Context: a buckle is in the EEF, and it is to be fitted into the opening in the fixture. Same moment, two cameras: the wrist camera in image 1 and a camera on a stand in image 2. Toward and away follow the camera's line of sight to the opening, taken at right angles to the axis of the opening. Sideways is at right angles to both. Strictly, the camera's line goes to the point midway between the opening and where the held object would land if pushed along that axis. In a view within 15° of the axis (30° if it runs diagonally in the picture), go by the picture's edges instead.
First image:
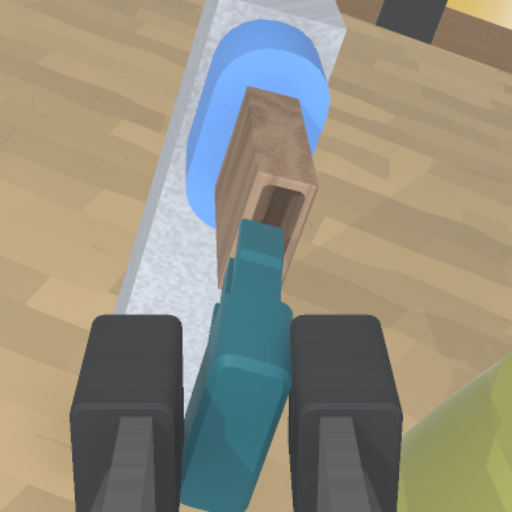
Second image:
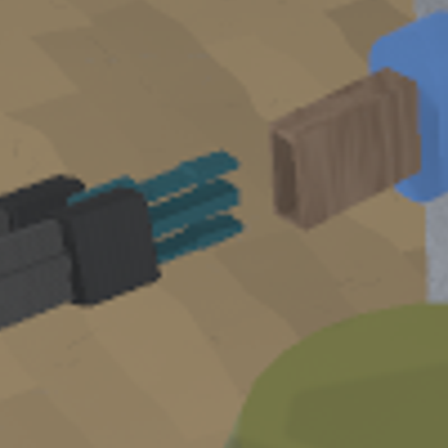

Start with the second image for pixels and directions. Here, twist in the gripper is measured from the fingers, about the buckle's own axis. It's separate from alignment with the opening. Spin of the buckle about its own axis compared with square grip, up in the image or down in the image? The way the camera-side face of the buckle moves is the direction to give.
Down
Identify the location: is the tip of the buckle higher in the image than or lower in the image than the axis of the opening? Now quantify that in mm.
Higher, 3 mm
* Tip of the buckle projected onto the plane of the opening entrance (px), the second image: [273, 170]
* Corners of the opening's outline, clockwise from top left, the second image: [271, 132], [293, 143], [298, 223], [277, 211]
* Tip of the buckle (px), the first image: [247, 271]
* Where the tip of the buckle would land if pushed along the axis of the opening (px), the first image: [244, 232]
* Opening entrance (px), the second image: [285, 178]
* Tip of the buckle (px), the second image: [233, 190]
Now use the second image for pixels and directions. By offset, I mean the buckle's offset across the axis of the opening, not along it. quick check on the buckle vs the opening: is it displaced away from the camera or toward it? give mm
away from the camera, 3 mm
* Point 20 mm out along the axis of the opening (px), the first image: [276, 310]
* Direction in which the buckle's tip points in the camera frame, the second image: [0.81, -0.24, 0.54]
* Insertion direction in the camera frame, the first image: [-0.04, -0.41, 0.91]
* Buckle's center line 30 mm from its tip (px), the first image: [235, 392]
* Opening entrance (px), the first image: [267, 239]
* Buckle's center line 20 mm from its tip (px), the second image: [157, 220]
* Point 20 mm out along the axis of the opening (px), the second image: [216, 212]
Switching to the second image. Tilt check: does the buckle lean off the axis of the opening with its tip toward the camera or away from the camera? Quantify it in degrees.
Toward, 5°
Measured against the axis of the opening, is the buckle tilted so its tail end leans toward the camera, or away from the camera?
Away
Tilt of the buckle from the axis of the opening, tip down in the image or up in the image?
Down
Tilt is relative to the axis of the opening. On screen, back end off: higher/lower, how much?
Higher, 4°
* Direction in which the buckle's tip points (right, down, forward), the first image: [0.06, -0.38, 0.92]
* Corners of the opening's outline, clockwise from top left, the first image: [264, 182], [307, 193], [270, 294], [229, 284]
